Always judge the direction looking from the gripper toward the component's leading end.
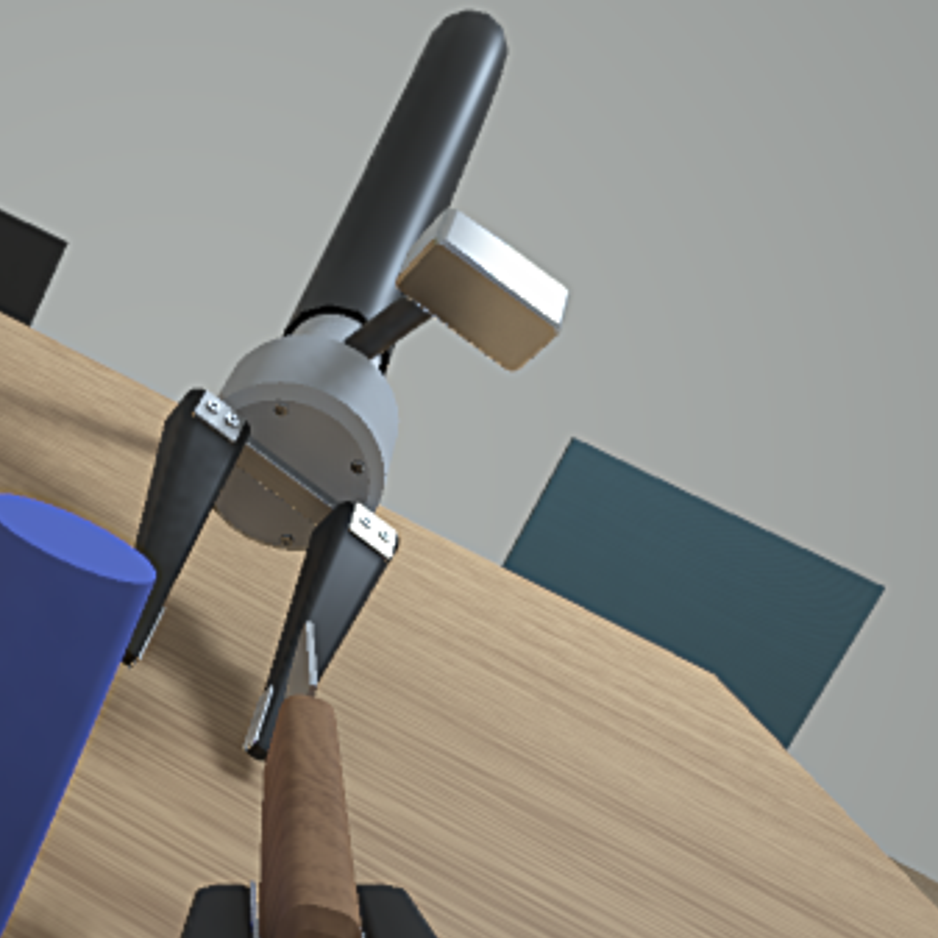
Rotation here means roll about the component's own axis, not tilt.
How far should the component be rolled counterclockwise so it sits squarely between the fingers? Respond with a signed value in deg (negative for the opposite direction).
14
